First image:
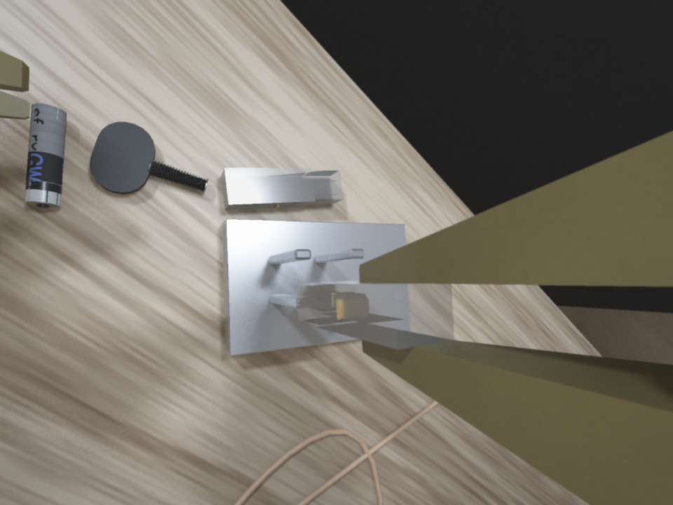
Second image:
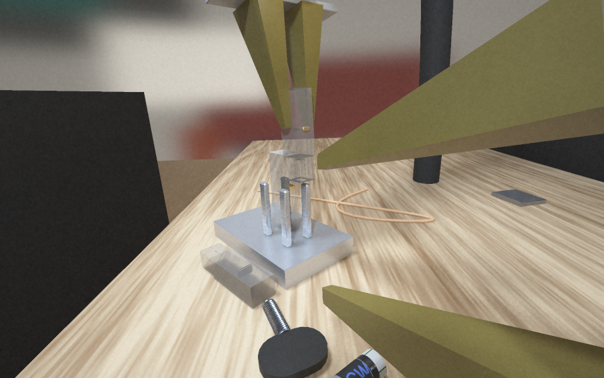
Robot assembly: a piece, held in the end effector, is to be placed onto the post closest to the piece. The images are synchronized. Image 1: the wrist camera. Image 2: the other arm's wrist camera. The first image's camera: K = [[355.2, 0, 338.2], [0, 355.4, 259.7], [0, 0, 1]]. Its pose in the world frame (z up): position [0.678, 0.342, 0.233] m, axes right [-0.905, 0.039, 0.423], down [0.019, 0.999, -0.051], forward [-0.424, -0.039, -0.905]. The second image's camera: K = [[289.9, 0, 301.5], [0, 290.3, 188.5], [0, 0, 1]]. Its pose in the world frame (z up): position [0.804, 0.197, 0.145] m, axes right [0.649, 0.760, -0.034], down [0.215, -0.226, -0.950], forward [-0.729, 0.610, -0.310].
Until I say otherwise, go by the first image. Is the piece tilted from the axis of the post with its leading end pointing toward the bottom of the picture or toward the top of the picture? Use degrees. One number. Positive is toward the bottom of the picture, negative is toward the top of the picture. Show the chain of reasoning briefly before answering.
Leading end at (316, 300)
50 mm back along its center line: (375, 307)
If it were straight, that would be at (368, 308)
The difference has a component of 1.6 px toward the top of the picture
At about 2.82 px/mm, that's 1.6 / 2.82 = 0.6 mm
Its rear end leans asin(0.6 / 50) = 1° that way, so its leading end points toward the bottom of the picture
Final answer: 1
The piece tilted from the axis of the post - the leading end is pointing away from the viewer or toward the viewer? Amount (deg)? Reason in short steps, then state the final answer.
Leading end at (316, 300)
50 mm back along its center line: (375, 307)
If it were straight, that would be at (368, 308)
The difference has a component of 7.3 px away from the viewer
At about 2.43 px/mm, that's 7.3 / 2.43 = 3.0 mm
Its rear end leans asin(3.0 / 50) = 3° that way, so its leading end points toward the viewer
Final answer: Toward, 3 degrees
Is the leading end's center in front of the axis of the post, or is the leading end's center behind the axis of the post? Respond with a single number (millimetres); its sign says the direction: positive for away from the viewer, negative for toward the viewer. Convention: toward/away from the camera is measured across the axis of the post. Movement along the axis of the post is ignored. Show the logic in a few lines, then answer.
The first image: leading end at (316, 300), post at (305, 303)
The second image: leading end at (301, 179), post at (305, 183)
Let g be the gap along the axis, d the offset away from the first image's camera, and s the offset downward in the first image
s ≈ -1.9 mm
In the first image it looks 5.2 mm out along the axis: 0.34 g + 0.94 d + 0.01 s = 5.2
In the second image it looks 3.5 mm out along the axis: 0.96 g + 0.26 d + 0.14 s = 3.5
Solving: g = 2.7 mm, d = 4.6 mm
Final answer: 4.6
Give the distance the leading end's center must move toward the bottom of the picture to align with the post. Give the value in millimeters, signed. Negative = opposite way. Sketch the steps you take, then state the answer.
Leading end at (316, 300), post at (305, 303)
Gap along the axis ≈ 2.7 mm
Pushed straight on, it lands at (314, 300)
Its miss has a component of 3.9 px toward the top of the picture
Scale that way ≈ 2.07 px/mm
Offset = 3.9 / 2.07 = 1.9 mm
Final answer: 1.9
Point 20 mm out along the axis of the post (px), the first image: (320, 305)
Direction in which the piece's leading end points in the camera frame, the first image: [-0.48, 0.05, 0.88]
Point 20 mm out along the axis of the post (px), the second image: (304, 161)
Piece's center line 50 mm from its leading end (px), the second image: (296, 121)
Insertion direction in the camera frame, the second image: [0.03, 0.95, 0.31]
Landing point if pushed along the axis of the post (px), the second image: (301, 182)
